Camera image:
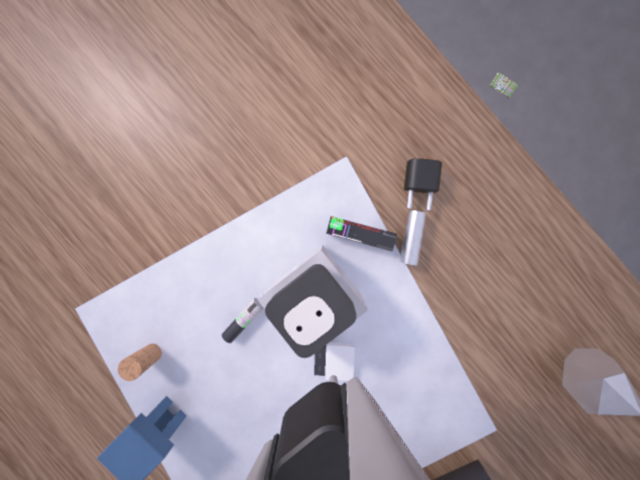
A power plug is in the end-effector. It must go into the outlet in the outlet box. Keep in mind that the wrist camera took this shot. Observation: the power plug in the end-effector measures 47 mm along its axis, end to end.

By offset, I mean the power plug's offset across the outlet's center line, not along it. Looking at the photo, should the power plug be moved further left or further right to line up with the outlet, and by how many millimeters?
Further left, 11.6 mm
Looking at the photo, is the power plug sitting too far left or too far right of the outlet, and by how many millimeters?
Too far right, 11.6 mm
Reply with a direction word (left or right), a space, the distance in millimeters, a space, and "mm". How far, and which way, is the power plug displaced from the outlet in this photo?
right 11.6 mm
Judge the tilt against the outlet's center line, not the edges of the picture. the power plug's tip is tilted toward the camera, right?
no
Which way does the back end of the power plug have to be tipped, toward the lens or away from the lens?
Away from the lens
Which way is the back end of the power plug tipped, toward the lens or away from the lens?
Toward the lens
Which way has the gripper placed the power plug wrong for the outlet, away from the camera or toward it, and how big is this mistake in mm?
Away from the camera, 9.5 mm.
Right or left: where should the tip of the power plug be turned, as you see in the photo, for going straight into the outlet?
right
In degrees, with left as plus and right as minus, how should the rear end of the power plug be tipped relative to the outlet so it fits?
+2°
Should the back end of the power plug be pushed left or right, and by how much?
Left, 2°
